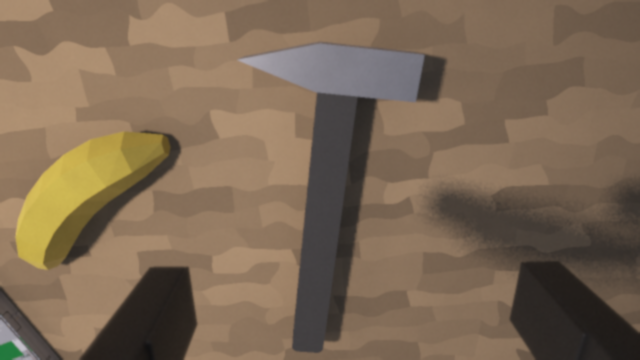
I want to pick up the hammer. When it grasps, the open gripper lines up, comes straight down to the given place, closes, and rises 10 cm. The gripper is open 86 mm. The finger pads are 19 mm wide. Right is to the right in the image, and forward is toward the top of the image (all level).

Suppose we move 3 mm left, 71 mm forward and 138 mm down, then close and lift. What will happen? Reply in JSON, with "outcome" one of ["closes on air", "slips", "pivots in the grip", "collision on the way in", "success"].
{"outcome": "closes on air"}
